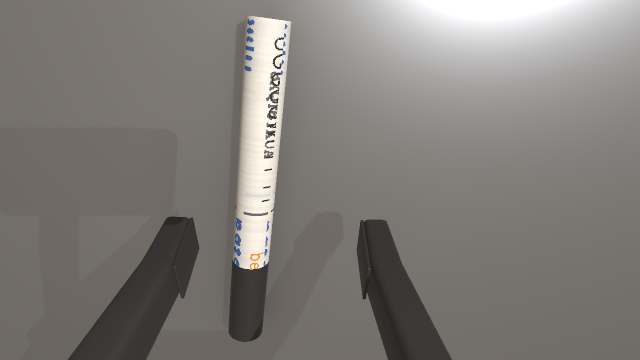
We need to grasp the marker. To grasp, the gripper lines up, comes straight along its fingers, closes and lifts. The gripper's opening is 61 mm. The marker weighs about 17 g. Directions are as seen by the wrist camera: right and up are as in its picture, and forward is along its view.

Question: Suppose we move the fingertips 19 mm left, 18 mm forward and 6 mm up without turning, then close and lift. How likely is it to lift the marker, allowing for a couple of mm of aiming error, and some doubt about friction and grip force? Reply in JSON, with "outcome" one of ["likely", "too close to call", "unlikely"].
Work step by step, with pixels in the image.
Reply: Open fingertips: (164, 212) and (309, 214)
Their height above the table: 8 mm
Way in: clear.
The fingers overlap it by 10 mm from their tips.
Width at the pads: 16 mm
Once gripped, the pads press on it about 5° from head-on.
Weight: about 17 g
Center of mass: (255, 198)
The pads can hold that.
Answer: {"outcome": "likely"}
